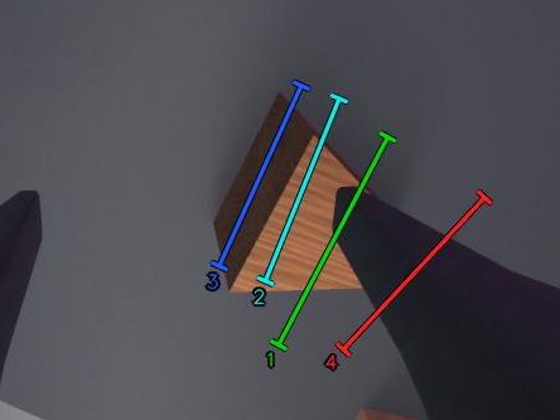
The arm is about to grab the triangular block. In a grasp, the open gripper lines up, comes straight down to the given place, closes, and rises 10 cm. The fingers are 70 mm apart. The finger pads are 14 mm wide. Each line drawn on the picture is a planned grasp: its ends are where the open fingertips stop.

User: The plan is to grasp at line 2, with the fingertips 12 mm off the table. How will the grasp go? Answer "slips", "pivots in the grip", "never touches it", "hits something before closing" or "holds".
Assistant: holds
